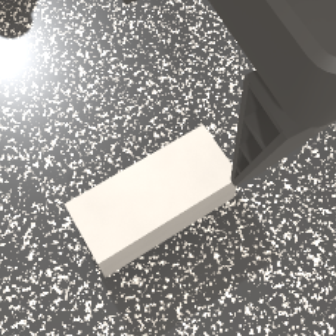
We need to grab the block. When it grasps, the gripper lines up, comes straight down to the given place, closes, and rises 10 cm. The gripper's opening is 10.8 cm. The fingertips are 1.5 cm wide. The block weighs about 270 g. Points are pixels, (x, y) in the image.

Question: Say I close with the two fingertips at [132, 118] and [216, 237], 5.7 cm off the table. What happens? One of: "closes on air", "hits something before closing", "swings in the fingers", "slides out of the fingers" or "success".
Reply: closes on air
